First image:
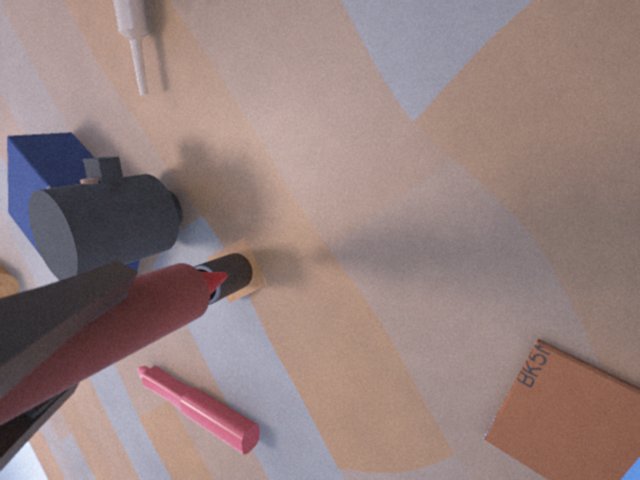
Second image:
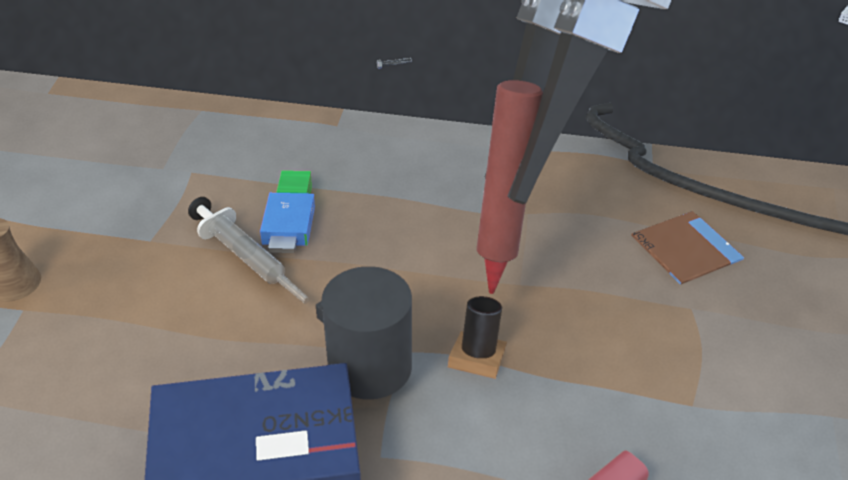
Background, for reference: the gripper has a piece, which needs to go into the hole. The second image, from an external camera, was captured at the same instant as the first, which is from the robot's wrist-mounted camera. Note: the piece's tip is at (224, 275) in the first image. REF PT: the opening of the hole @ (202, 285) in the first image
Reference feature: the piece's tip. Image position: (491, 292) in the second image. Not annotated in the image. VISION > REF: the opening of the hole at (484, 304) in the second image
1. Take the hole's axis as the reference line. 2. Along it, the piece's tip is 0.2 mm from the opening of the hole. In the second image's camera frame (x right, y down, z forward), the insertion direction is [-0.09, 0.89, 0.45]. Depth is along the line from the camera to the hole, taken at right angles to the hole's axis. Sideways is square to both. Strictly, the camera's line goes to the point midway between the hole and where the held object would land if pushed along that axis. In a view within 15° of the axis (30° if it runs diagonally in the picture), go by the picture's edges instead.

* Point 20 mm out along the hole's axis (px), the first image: (160, 303)
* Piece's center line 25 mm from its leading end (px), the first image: (173, 296)
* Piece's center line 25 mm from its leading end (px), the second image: (498, 240)
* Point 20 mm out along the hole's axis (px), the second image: (490, 262)
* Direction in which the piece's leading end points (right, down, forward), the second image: [-0.09, 0.89, 0.45]
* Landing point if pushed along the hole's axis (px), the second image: (491, 293)
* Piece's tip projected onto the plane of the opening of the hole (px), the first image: (224, 275)
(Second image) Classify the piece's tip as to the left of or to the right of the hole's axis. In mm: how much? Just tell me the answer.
2 mm right
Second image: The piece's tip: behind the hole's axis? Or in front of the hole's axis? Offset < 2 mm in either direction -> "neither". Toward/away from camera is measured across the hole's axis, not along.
Behind
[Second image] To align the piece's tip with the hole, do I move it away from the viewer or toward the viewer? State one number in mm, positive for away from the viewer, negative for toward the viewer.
-11
